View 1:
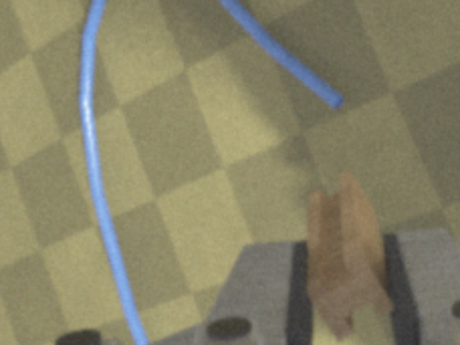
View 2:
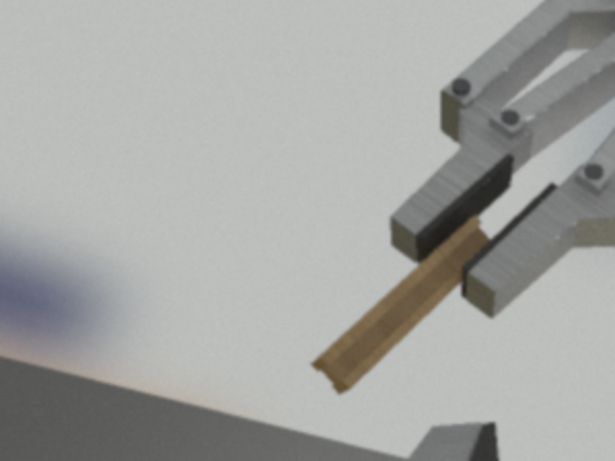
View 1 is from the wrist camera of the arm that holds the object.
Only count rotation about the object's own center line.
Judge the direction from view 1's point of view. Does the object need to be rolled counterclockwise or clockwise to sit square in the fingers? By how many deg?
clockwise, 27.3 degrees
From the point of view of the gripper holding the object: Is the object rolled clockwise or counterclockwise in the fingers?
counterclockwise
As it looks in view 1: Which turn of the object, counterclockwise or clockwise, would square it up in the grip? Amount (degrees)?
clockwise, 27.3 degrees
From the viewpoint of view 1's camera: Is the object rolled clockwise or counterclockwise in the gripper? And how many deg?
counterclockwise, 27.3 degrees
